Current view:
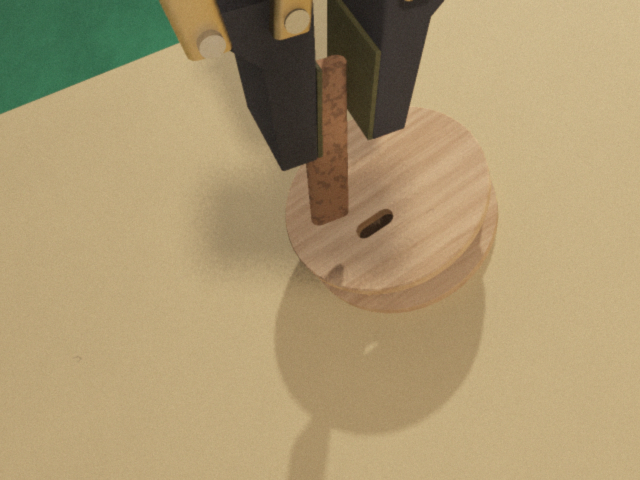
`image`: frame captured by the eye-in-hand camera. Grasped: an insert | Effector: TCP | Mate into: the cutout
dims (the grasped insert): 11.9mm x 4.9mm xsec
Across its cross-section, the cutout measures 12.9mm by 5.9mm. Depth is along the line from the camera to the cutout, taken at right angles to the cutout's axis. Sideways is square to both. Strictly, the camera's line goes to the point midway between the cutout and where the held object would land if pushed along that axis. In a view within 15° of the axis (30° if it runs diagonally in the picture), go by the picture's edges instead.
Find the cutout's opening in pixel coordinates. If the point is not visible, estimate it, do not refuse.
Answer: (374, 223)
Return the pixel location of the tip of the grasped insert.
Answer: (330, 215)
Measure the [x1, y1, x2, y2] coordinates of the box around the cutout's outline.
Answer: [356, 208, 393, 238]
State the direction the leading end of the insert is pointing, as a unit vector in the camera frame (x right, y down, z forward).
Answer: [0.04, 0.60, 0.80]
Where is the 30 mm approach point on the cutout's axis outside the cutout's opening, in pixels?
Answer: (339, 171)
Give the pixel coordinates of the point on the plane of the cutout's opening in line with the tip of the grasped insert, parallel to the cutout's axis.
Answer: (342, 230)
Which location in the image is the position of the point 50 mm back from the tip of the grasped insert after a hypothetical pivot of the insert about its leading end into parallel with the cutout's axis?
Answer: (249, 112)
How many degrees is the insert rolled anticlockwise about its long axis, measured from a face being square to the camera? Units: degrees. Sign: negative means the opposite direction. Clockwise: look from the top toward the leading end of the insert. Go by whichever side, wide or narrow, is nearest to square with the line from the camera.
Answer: 22.6
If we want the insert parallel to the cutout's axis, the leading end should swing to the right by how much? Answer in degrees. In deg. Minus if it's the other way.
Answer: 21.6
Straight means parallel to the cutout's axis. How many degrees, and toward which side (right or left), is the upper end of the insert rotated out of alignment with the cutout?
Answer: 21.6° to the right
